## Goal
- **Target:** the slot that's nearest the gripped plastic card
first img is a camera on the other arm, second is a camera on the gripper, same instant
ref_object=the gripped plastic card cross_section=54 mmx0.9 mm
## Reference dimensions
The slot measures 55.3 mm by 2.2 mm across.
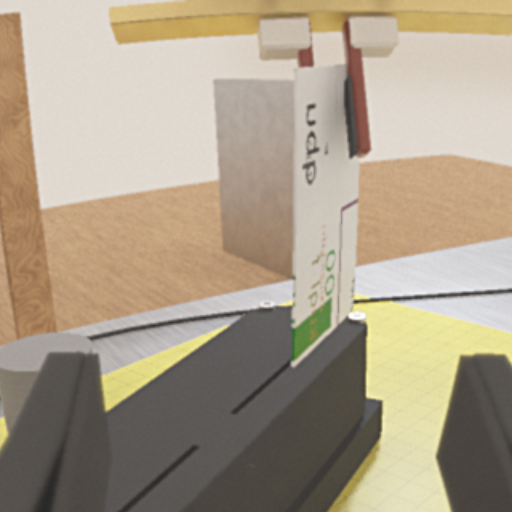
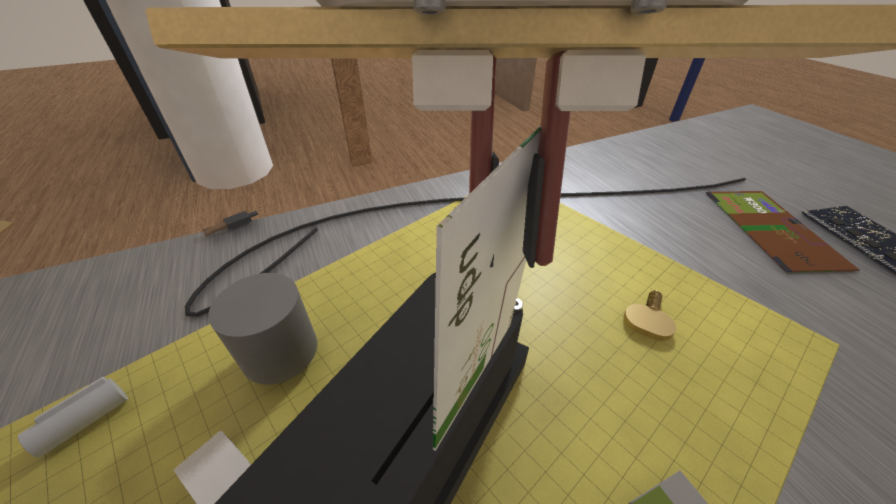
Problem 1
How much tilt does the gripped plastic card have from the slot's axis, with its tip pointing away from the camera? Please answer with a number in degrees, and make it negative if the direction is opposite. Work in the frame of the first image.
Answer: 1
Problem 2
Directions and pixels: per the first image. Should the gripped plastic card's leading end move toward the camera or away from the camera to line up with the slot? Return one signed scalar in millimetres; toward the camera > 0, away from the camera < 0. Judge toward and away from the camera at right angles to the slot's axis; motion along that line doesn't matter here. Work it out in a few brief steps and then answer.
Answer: The first image: tip at [325, 336], slot at [272, 377]
The second image: tip at [476, 379], slot at [425, 408]
Let g be the gap along the axis, d the offset away from the first image's camera, and s the offset to the right in the first image
s ≈ 17.1 mm
In the first image it looks 13.1 mm out along the axis: 0.91 g + 0.41 d - 0.02 s = 13.1
In the second image it looks 7.3 mm out along the axis: 0.44 g + 0.87 d - 0.25 s = 7.3
Solving: g = 11.4 mm, d = 7.6 mm
Final answer: 7.6
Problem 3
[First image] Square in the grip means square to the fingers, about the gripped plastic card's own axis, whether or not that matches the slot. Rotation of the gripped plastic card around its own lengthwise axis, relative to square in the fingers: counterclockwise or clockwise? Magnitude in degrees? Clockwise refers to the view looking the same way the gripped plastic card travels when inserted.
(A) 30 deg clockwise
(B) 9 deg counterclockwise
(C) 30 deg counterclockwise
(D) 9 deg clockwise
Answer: A
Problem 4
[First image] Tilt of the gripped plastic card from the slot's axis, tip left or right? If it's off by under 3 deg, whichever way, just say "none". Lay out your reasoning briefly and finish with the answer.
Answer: Tip at [325, 336]
50 mm back along its center line: [329, 183]
If it were straight, that would be at [323, 183]
The difference has a component of 6.0 px right
At about 3.3 px/mm, that's 6.0 / 3.3 = 1.8 mm
Its back end leans asin(1.8 / 50) = 2° that way, so its tip points left
Final answer: none
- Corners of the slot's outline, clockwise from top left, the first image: [229, 413], [303, 347], [309, 348], [236, 414]
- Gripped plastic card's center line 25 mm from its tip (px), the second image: [483, 337]
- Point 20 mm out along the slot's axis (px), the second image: [422, 379]
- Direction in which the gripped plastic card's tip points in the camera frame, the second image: [-0.03, 0.73, 0.68]
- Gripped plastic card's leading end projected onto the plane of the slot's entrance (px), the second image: [475, 395]
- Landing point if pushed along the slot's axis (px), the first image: [325, 367]
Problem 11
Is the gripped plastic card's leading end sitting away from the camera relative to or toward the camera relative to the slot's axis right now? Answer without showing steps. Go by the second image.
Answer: Away
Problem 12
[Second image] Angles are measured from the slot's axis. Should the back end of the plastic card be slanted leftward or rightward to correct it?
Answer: It should be slanted leftward.
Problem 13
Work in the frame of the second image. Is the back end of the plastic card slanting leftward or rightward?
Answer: It slants rightward.
